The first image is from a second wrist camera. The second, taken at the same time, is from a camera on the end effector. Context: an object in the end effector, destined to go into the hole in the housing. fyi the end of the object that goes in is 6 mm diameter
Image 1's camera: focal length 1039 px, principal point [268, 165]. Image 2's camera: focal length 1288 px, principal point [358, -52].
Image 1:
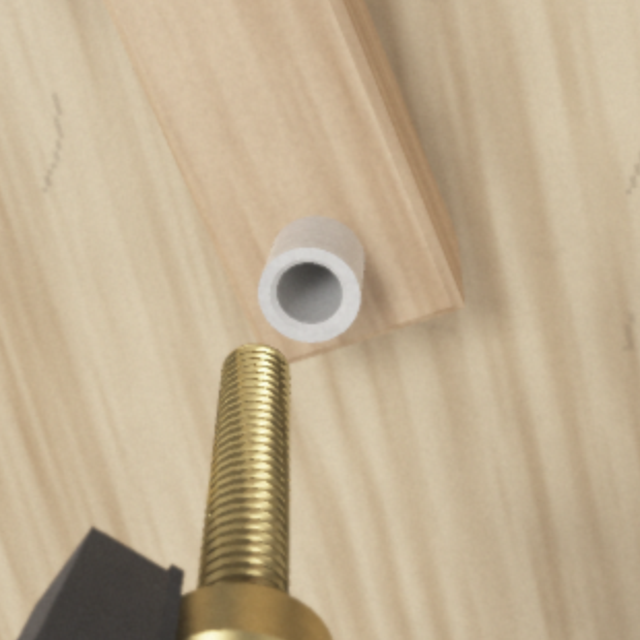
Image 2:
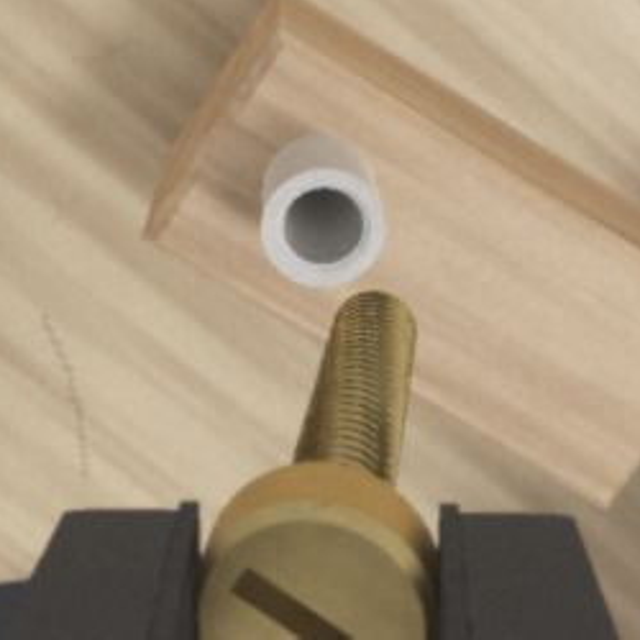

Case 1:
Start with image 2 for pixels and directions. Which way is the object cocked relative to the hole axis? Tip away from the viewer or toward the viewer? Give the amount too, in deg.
away, 3°
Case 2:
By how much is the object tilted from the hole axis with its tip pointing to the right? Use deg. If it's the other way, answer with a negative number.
9
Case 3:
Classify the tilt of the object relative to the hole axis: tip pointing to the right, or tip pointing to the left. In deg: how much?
right, 9°
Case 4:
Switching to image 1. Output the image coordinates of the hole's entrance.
[308, 295]
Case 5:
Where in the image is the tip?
[256, 371]
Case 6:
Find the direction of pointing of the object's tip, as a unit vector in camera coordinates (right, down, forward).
[0.02, -0.40, 0.92]
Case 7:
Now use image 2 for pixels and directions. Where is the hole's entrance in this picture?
[323, 228]
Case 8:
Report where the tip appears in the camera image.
[375, 328]
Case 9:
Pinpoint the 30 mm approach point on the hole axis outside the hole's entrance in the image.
[338, 408]
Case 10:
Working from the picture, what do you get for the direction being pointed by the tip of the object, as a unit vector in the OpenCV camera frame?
[0.10, -0.12, 0.99]
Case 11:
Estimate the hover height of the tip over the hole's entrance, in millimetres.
19.6 mm
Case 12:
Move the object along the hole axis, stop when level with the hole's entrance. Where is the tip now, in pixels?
[358, 225]
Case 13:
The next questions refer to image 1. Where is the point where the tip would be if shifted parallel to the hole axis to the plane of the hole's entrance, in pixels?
[283, 280]
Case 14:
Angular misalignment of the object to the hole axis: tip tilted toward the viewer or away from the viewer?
toward
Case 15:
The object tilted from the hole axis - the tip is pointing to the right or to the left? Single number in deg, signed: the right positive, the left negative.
-8
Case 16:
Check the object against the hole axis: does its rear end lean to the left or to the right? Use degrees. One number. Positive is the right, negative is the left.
8
